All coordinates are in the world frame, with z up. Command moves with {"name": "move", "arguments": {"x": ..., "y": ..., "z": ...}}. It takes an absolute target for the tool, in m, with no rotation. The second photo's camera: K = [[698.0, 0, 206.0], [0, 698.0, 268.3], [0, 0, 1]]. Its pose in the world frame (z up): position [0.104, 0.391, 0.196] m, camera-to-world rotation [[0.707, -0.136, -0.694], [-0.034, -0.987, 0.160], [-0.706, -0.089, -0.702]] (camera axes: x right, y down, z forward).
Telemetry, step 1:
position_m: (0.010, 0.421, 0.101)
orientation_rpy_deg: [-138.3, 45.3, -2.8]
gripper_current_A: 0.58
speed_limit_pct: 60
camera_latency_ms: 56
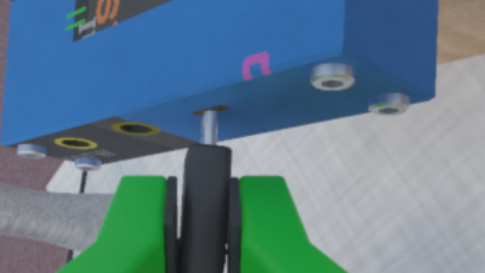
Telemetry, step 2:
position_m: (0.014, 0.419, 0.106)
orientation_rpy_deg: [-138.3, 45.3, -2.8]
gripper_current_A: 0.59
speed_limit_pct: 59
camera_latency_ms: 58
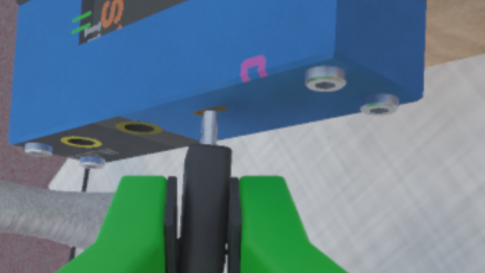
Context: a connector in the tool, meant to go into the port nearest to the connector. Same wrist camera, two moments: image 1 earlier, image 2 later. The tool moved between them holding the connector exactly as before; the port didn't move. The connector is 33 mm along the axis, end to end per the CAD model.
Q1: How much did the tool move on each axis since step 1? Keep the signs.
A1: (0.004, -0.002, 0.005)
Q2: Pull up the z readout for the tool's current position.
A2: 0.106
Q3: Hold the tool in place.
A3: {"name": "move", "arguments": {"x": 0.014, "y": 0.419, "z": 0.106}}
